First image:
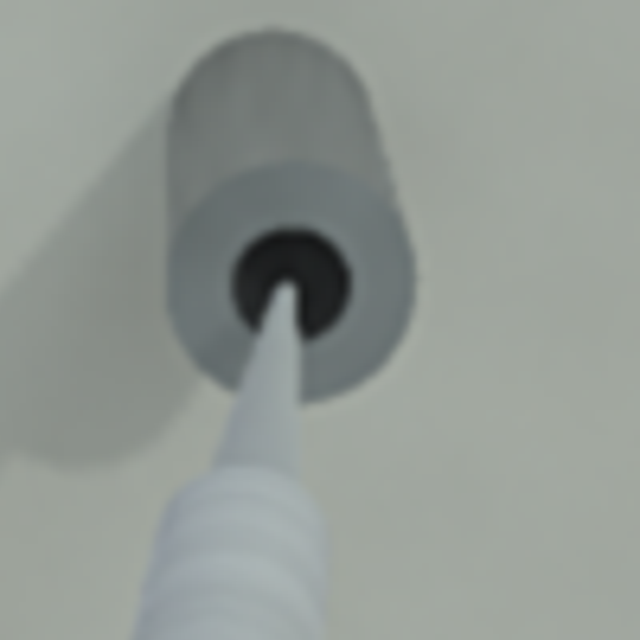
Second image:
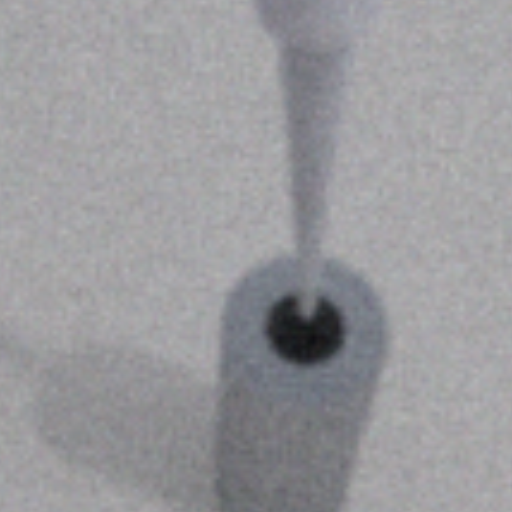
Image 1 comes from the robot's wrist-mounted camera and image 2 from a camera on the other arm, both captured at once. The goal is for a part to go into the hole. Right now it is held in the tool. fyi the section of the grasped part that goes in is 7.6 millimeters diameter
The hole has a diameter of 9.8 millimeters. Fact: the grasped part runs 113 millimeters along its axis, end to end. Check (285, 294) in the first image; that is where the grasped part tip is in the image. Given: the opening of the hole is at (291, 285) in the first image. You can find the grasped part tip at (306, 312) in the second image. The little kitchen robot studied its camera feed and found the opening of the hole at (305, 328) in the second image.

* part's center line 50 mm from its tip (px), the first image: (245, 532)
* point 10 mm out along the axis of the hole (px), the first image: (295, 321)
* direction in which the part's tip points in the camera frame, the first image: [0.08, -0.42, 0.91]
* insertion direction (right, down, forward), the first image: [0.00, -0.39, 0.92]
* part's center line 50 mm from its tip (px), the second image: (317, 21)
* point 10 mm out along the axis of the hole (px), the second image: (311, 289)
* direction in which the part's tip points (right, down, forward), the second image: [0.03, 0.51, 0.86]
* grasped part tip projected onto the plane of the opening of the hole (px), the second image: (305, 324)
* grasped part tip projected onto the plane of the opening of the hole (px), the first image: (284, 283)
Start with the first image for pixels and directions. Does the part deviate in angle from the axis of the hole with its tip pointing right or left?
right
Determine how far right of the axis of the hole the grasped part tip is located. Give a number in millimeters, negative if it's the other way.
-1
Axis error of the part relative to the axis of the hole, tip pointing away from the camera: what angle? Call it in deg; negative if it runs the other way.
-1
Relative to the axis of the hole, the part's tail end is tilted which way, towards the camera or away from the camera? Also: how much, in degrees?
away, 1 degree
